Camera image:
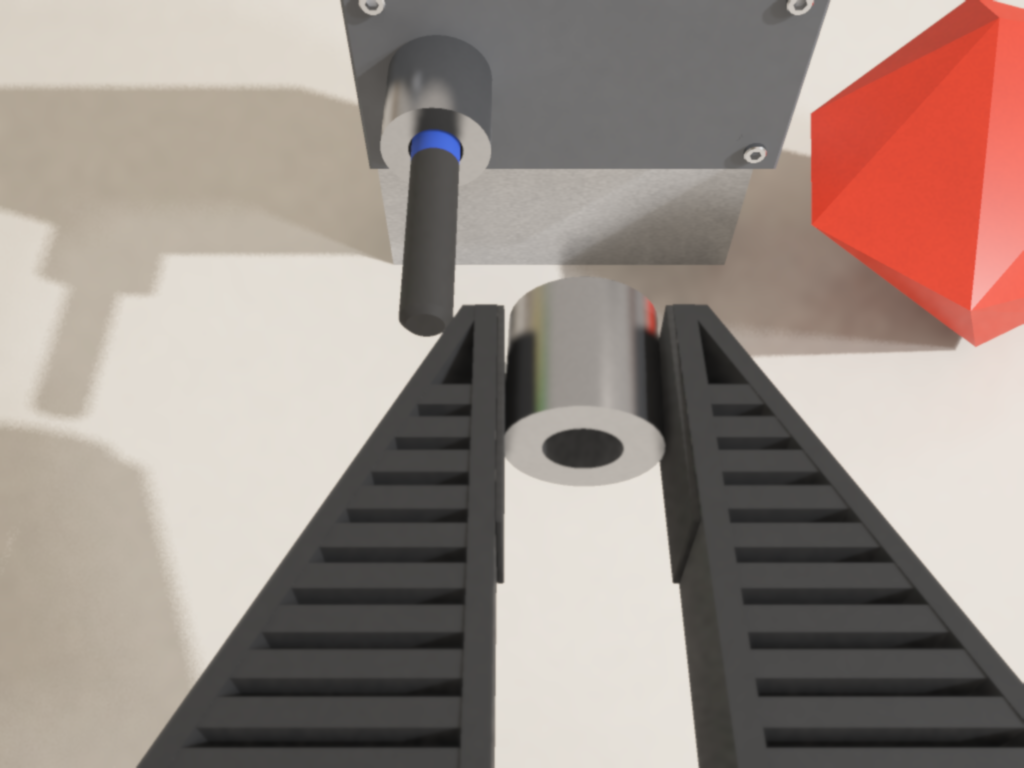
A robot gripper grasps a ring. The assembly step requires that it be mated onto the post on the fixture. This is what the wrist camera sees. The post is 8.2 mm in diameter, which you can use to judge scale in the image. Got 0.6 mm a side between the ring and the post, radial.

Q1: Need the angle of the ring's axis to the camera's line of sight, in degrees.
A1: 53 degrees
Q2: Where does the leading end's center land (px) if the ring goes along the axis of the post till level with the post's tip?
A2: (579, 246)
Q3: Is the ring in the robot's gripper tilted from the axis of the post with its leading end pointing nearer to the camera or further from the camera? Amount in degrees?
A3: Further, 1 degree
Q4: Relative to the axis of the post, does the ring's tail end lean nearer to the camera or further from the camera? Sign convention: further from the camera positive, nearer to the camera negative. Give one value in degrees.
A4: -1
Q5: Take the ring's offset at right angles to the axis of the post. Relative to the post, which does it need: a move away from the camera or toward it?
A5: away
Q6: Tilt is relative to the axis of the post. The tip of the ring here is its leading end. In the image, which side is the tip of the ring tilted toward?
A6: Right
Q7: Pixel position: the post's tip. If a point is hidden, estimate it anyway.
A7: (425, 325)
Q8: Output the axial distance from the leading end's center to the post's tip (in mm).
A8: 12.4 mm
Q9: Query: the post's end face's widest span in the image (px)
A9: 40 px
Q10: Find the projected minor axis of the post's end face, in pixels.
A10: 23 px
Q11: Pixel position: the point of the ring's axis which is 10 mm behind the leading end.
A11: (582, 389)
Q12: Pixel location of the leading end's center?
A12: (583, 323)
